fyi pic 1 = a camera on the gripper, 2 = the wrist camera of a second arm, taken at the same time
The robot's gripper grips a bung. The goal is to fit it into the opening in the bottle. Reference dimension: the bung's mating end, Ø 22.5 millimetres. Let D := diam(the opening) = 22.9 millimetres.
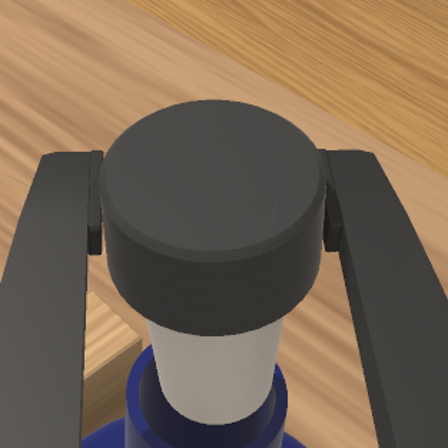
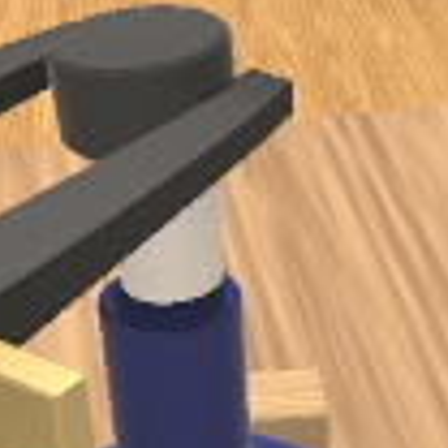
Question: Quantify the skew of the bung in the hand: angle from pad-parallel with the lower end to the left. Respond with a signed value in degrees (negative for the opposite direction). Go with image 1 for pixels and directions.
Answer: -4
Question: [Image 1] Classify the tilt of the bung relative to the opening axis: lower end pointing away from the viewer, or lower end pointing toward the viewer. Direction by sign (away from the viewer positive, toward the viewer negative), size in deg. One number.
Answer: 1
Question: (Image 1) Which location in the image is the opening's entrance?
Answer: [207, 392]
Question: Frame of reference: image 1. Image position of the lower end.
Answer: [216, 373]
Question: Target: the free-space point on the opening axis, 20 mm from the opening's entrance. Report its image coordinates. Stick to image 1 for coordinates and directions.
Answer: [213, 315]
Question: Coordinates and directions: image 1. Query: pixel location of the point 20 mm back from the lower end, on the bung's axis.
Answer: [214, 294]
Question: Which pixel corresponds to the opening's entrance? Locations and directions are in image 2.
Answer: [169, 298]
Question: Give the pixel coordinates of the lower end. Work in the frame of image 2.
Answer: [173, 277]
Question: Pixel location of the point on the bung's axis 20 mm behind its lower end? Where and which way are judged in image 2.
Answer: [158, 179]
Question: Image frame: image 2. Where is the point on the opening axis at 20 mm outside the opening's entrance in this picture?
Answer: [160, 203]
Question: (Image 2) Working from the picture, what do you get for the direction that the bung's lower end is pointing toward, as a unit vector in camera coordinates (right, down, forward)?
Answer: [0.07, 0.83, 0.56]
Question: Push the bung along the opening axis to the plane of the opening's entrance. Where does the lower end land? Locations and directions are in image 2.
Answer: [175, 300]
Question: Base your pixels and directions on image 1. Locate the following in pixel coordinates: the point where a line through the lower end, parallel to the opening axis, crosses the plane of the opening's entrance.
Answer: [214, 391]
